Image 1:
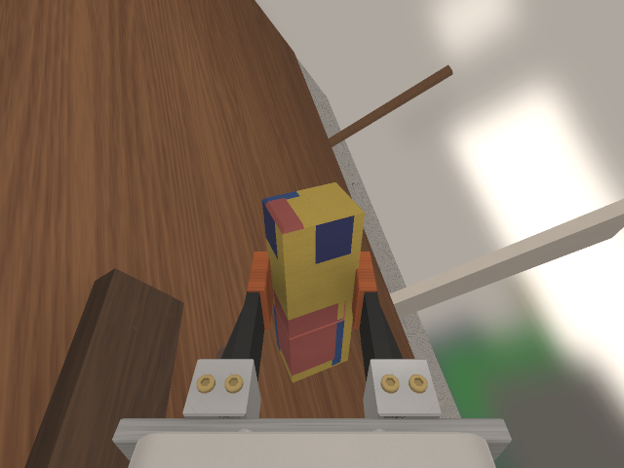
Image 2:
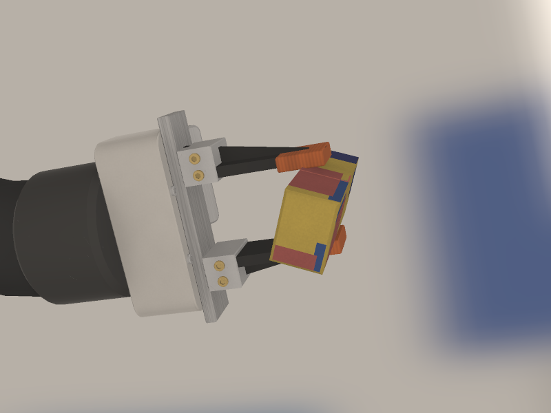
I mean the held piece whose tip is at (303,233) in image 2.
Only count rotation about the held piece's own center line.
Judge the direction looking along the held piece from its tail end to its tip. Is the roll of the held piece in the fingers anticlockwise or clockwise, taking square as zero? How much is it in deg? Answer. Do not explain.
Anticlockwise, 24 degrees
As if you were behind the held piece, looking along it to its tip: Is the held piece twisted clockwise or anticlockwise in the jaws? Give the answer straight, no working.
Anticlockwise
